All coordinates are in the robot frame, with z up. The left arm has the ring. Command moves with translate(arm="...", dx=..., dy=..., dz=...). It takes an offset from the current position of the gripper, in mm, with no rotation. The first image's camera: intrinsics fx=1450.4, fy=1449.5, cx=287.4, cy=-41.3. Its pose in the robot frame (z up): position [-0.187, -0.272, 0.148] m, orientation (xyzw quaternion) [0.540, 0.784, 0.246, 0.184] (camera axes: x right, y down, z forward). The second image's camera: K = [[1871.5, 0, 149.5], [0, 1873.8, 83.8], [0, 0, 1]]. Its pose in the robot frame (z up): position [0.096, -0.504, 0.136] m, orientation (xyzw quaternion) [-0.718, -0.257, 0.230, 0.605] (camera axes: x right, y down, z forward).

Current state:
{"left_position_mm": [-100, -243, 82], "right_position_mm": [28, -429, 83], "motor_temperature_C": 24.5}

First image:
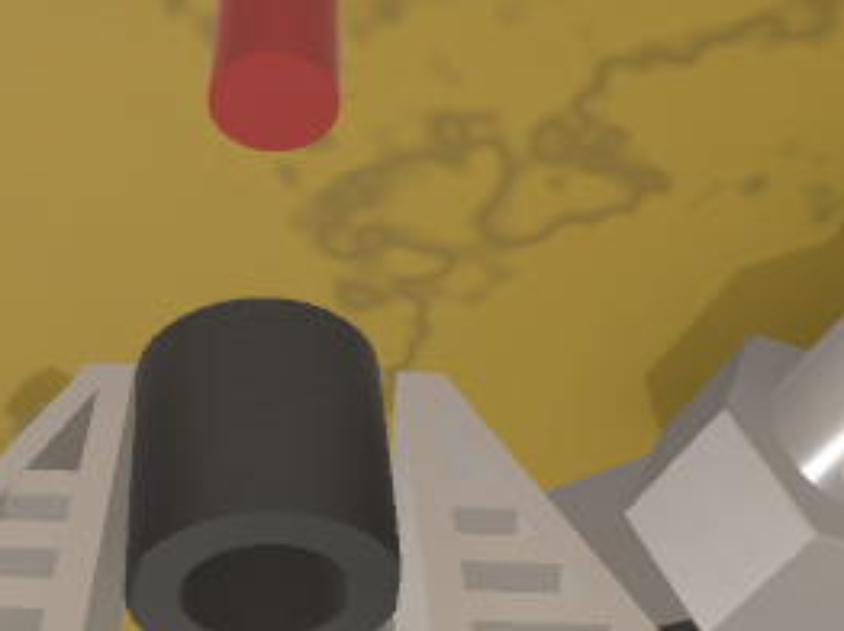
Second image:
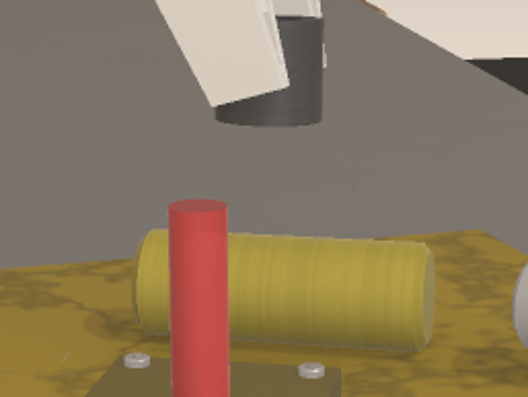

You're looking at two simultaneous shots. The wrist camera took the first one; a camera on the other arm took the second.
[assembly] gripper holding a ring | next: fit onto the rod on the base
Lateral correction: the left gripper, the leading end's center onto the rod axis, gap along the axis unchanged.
translate(arm="left", dx=-13, dy=-4, dz=0)
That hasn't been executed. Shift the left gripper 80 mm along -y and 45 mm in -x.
translate(arm="left", dx=-45, dy=-80, dz=0)
